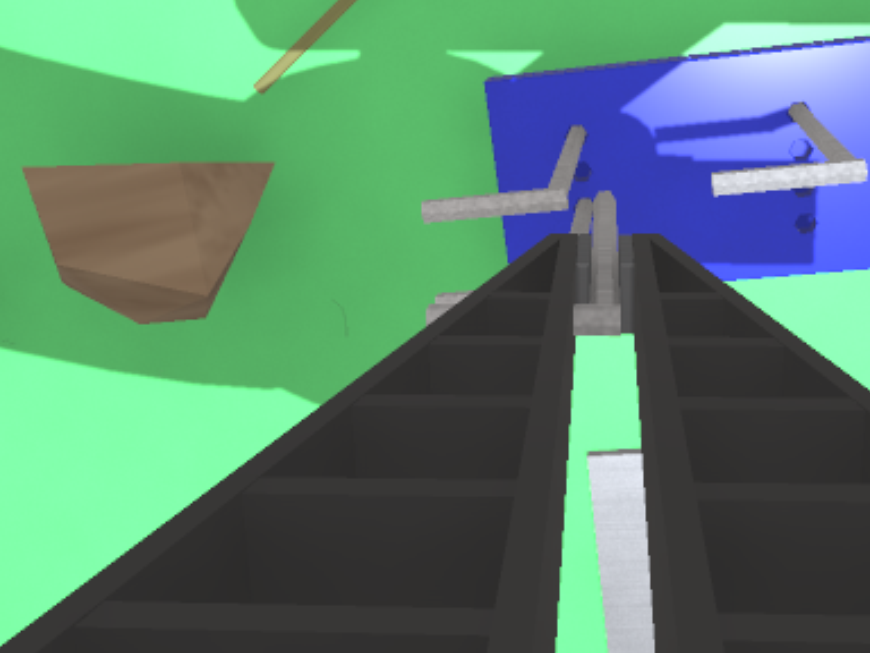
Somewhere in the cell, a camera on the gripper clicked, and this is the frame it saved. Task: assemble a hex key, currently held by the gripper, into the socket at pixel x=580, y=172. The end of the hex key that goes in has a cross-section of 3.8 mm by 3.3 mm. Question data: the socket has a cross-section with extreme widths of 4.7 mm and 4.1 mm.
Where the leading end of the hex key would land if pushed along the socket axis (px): (610, 157)
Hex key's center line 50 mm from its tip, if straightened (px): (591, 292)

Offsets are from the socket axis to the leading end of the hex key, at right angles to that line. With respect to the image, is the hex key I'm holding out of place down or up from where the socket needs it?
up

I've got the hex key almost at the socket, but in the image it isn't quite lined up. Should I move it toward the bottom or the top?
bottom

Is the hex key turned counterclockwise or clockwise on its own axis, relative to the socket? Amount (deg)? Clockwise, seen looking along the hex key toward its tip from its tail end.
Hard to tell from this view: probably between 12 degrees clockwise and 18 degrees counterclockwise. I'd look again from closer, or from another side.

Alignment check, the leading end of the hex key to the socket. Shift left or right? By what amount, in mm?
Left, 6.3 mm

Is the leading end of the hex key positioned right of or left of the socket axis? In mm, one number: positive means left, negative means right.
-6.3
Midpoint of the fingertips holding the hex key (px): (604, 266)

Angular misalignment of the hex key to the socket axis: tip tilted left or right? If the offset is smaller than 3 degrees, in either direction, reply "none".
none

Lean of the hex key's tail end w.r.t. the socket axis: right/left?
Right
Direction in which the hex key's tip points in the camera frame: [0.05, -0.24, 0.97]
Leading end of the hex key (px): (604, 199)
